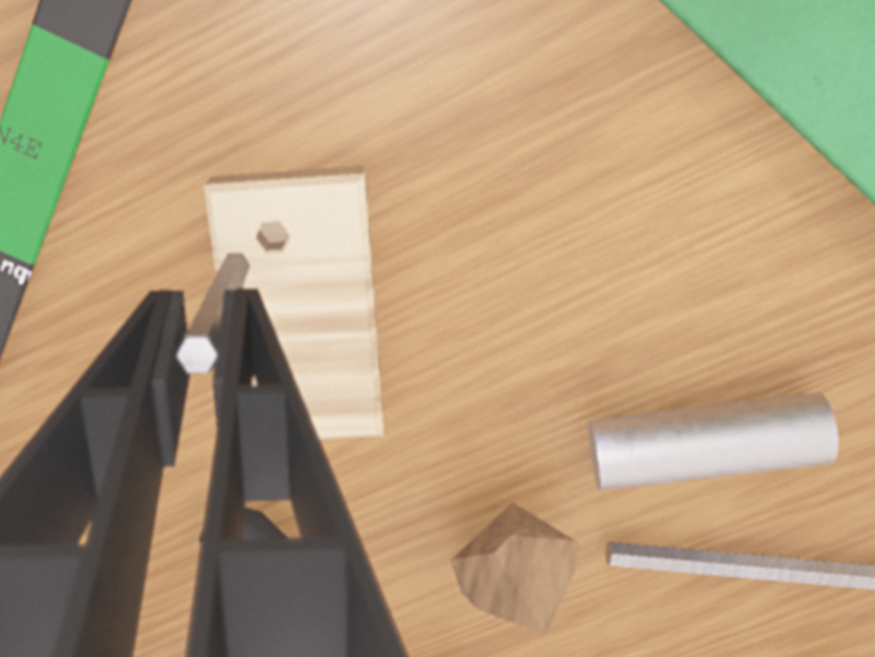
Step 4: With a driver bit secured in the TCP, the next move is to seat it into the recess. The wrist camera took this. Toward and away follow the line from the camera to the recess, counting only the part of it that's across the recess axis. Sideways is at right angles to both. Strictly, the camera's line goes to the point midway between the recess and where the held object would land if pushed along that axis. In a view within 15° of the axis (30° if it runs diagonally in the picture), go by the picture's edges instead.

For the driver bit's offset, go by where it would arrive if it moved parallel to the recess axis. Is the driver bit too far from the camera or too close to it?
Too far from the camera, by 7.5 mm.
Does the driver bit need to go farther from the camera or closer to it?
Closer to the camera, by 7.5 mm.
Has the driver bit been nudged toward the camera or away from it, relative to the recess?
Away from it
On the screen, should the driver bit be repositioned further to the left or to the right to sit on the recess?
It should be repositioned further to the right.
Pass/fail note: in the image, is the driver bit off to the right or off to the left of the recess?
Off to the left
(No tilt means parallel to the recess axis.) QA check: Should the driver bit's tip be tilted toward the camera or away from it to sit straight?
The tip should be tilted 9° toward the camera.
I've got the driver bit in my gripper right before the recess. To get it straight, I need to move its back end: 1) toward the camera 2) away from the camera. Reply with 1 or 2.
2
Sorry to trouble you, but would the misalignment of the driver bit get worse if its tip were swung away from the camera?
Yes
